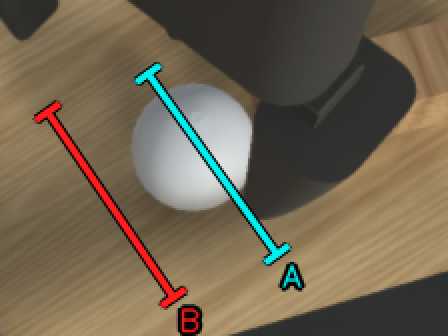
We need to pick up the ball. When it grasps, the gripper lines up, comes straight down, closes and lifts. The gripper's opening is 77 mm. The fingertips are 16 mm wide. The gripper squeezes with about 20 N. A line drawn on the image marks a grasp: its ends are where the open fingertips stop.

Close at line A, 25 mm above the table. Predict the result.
It's held firmly, and lifts cleanly.
